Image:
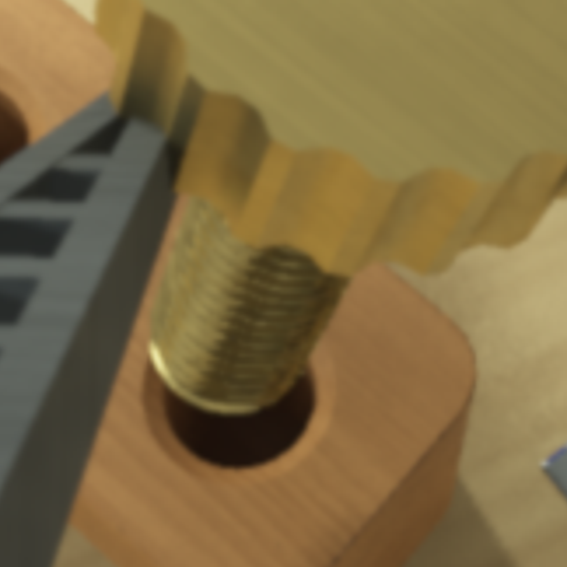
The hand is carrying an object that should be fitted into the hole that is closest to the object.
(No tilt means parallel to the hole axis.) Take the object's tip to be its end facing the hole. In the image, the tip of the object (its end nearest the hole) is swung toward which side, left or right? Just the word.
left
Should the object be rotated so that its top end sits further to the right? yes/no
no
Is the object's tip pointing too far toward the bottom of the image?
Yes
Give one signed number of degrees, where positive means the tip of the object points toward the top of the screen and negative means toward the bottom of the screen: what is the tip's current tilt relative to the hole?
-6
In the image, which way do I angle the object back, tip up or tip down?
Tip up
